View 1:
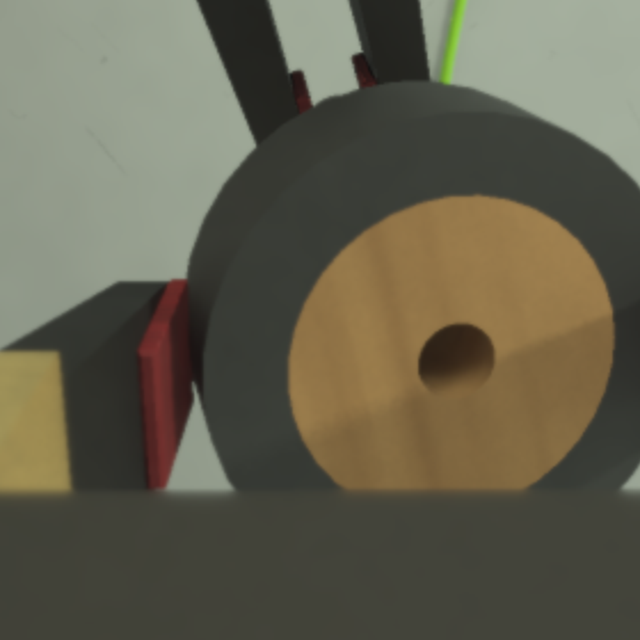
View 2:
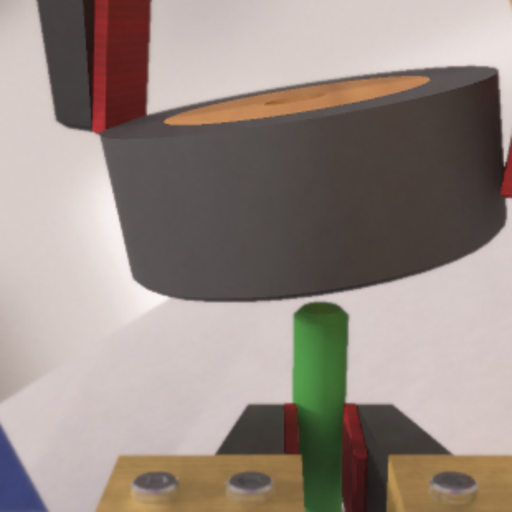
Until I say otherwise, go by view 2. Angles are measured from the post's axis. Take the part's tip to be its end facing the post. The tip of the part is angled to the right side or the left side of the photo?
It is angled to the right side.

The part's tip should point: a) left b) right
a

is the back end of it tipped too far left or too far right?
left

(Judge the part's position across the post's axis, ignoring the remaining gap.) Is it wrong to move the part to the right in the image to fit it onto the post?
No

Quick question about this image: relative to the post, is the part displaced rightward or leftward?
It's displaced leftward.

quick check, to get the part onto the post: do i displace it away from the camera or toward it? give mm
toward the camera, 0.8 mm

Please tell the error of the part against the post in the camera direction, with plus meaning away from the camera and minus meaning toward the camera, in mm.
+0.8 mm
